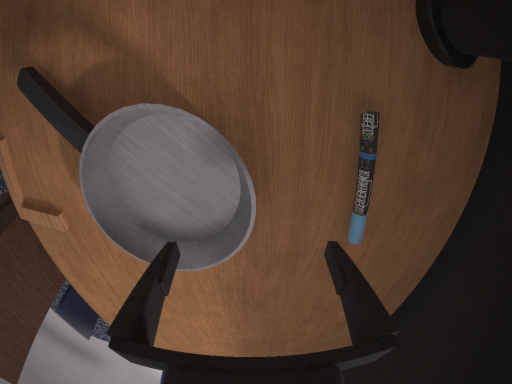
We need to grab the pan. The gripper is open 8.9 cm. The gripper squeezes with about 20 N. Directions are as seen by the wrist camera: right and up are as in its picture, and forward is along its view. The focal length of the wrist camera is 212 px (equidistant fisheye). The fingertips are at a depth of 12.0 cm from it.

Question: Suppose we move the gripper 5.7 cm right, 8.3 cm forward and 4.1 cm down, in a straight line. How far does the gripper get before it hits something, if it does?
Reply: All the way

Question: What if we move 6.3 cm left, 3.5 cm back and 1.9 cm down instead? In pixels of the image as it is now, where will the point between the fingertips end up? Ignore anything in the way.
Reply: (127, 295)

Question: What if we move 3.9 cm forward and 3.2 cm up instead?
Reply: (253, 194)

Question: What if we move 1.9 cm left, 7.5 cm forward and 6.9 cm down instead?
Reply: (235, 294)

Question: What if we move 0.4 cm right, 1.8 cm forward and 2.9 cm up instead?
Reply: (259, 199)
